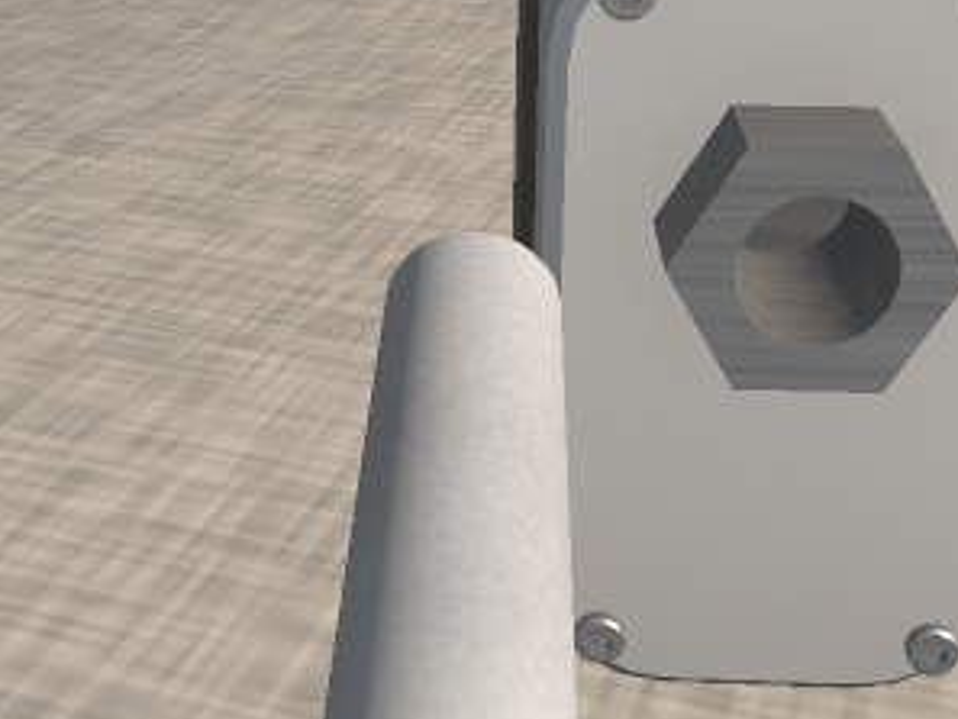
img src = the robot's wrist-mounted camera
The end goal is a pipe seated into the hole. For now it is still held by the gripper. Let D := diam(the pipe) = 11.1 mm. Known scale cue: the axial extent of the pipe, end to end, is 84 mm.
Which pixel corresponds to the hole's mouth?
[817, 272]
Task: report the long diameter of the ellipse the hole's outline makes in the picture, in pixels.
168 px
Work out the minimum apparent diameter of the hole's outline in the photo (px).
150 px
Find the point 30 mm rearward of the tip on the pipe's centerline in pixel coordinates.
[455, 638]
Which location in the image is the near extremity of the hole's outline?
[804, 197]
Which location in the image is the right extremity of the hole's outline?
[900, 257]
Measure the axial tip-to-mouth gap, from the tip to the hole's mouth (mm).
12.2 mm
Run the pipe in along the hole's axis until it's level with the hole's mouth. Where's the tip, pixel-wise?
[475, 236]
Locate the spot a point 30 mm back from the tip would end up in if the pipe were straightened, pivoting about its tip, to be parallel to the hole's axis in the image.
[461, 580]
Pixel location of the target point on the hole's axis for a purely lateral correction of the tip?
[852, 350]
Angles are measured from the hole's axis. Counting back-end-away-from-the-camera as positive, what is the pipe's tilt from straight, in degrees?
6 degrees
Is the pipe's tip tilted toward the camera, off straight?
Yes.
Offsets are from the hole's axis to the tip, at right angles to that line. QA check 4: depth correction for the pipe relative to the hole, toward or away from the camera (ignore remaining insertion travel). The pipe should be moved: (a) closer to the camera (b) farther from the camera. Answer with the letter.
b
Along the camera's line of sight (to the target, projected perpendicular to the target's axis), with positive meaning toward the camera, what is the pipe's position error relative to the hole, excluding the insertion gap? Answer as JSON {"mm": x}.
{"mm": 7.7}
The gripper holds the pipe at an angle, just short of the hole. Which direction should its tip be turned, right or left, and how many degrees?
Left, 2 degrees
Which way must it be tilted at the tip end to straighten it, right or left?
left
